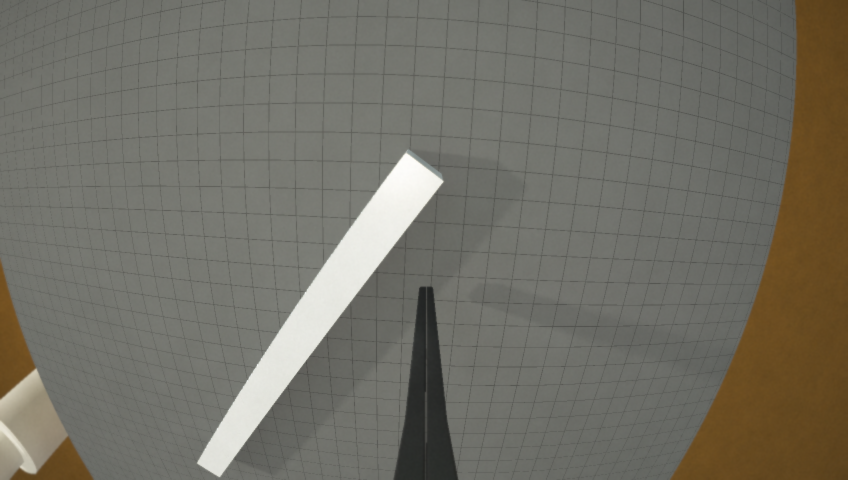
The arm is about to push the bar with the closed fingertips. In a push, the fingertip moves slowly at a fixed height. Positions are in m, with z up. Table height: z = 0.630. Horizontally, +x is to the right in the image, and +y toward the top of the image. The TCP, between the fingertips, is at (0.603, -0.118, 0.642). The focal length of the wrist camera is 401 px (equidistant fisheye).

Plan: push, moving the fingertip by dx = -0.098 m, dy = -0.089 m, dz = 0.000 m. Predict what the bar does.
It slides along with almost no turn.

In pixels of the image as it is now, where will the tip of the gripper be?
(254, 428)
